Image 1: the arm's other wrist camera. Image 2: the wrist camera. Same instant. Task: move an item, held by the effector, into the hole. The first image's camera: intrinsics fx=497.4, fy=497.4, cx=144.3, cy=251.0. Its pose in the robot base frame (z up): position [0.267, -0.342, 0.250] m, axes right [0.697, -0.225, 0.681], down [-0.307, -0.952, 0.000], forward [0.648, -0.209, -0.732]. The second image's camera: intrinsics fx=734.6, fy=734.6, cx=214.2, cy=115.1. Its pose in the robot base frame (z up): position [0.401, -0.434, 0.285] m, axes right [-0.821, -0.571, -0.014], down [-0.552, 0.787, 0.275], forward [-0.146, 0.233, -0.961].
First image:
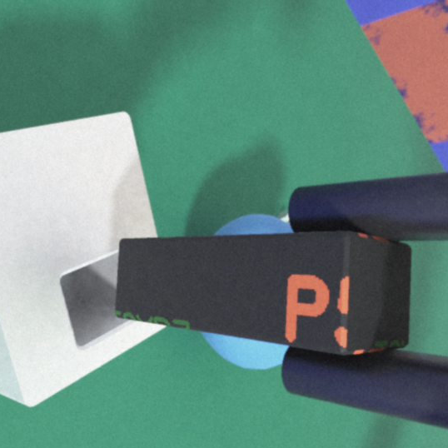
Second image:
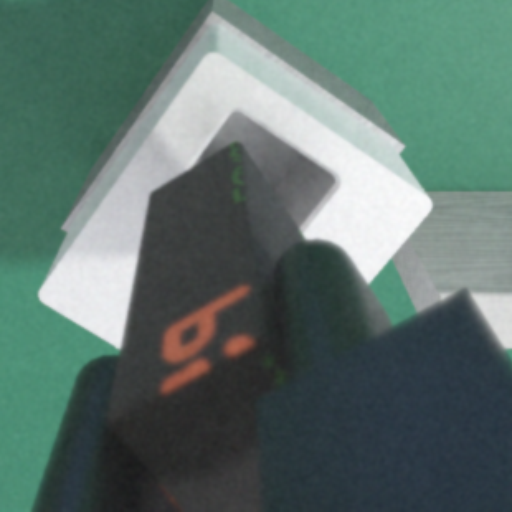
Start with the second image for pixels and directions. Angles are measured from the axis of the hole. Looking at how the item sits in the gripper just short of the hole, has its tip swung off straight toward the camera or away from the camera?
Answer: Its tip has swung 2° toward the camera.
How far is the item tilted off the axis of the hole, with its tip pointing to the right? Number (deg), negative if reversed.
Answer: -1
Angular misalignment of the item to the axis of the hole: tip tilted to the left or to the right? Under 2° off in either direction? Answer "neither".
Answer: neither
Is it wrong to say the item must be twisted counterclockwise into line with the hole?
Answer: No
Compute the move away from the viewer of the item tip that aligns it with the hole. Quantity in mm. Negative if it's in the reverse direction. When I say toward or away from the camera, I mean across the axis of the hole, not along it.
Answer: -0.4
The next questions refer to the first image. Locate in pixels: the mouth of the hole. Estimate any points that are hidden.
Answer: (107, 295)
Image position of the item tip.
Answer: (153, 279)
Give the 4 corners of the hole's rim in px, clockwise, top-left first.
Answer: (60, 277), (131, 247), (147, 311), (80, 349)
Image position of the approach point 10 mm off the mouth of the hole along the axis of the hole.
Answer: (127, 297)
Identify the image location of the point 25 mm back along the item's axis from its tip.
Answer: (216, 283)
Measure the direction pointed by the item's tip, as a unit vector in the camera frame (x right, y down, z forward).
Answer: [-0.65, 0.00, 0.76]
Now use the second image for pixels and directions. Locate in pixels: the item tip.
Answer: (229, 219)
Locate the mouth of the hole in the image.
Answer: (257, 184)
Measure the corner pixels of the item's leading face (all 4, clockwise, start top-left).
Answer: (151, 194), (237, 142), (306, 244), (222, 291)
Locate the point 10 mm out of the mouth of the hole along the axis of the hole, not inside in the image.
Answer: (259, 201)
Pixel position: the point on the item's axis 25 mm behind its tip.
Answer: (233, 280)
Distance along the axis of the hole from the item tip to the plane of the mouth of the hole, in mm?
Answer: 18.2 mm
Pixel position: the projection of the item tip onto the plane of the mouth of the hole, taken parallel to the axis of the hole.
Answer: (229, 187)
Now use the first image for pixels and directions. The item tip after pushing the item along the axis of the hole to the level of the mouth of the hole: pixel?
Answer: (115, 277)
